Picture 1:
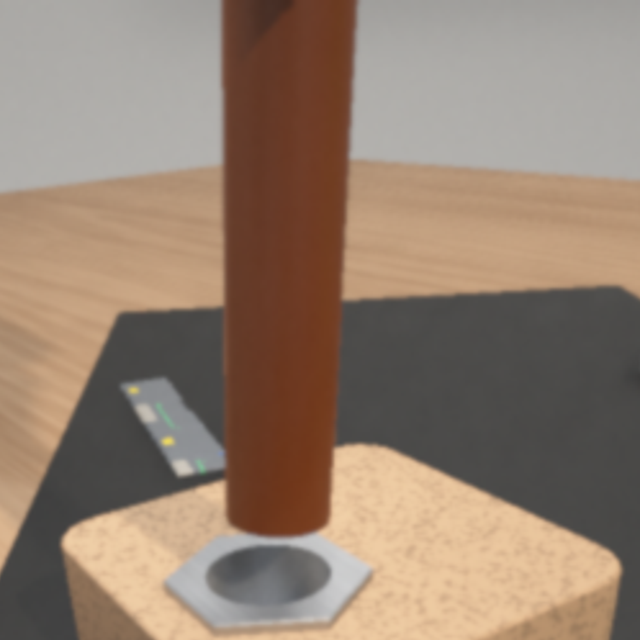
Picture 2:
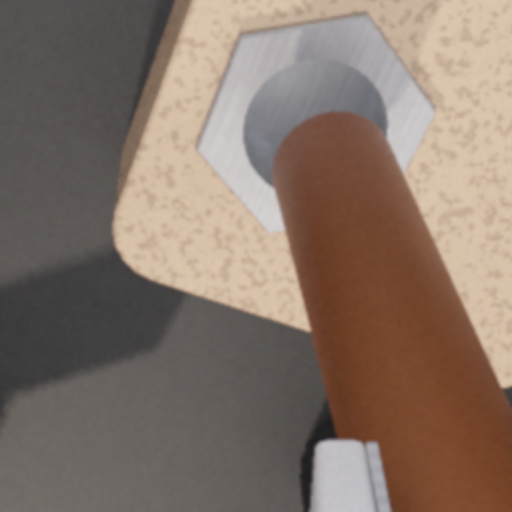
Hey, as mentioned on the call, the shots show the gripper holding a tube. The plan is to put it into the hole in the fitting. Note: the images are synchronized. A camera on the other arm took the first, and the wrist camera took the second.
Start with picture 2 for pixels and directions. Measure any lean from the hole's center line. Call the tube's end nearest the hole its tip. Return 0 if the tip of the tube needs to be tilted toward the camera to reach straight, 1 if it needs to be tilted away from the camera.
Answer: 1
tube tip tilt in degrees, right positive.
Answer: -3
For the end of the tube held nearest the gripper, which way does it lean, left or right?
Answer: right
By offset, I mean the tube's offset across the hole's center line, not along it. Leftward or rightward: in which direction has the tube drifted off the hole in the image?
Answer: Rightward
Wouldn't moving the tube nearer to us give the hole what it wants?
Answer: Yes
